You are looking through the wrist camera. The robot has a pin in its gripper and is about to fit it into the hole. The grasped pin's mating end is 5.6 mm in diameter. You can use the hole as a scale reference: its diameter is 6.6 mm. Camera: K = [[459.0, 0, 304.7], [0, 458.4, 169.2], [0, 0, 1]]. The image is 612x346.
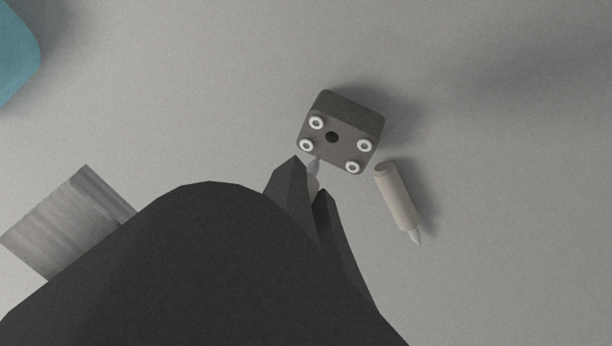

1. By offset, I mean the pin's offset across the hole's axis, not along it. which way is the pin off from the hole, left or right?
left

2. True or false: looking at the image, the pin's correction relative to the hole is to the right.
True
